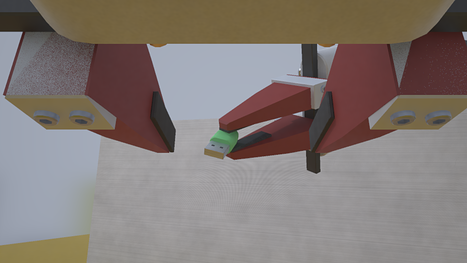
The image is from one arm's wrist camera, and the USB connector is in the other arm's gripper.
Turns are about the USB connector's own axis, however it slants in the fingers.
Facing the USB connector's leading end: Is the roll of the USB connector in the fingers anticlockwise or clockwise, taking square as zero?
Clockwise
